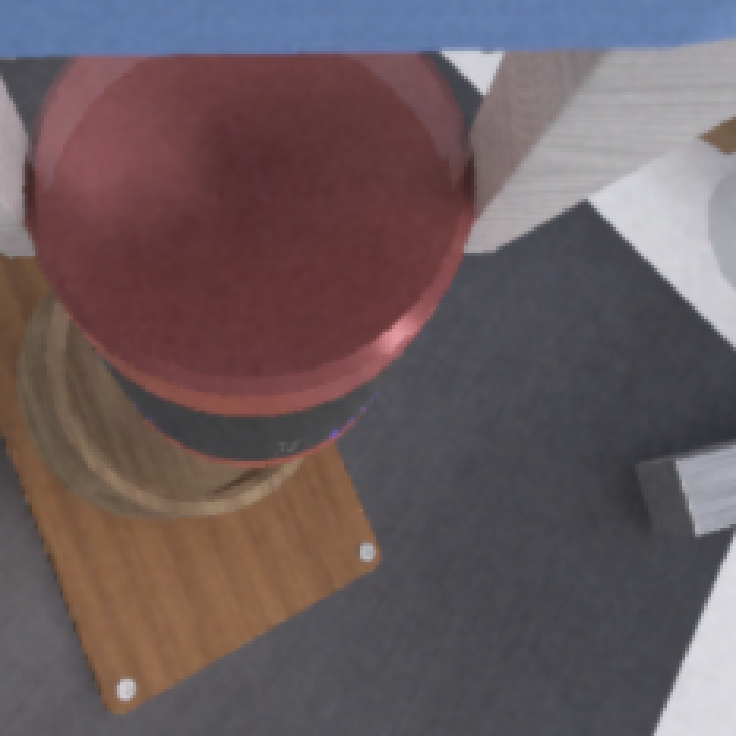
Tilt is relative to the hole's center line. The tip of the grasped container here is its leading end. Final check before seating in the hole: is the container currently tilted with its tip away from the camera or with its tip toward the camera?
It is tilted with its tip 22° away from the camera.
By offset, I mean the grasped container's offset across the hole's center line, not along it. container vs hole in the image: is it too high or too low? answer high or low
high
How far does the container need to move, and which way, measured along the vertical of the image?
1.4 mm toward the bottom
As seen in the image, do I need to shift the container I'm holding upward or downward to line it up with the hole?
downward
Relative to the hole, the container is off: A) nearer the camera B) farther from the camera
B
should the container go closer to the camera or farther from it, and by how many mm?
closer to the camera, 1.5 mm
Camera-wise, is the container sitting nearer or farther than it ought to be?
farther
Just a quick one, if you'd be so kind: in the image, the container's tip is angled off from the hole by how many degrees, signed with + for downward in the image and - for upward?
+12°
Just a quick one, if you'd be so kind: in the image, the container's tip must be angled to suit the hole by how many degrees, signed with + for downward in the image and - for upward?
-12°
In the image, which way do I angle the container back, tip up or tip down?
Tip up
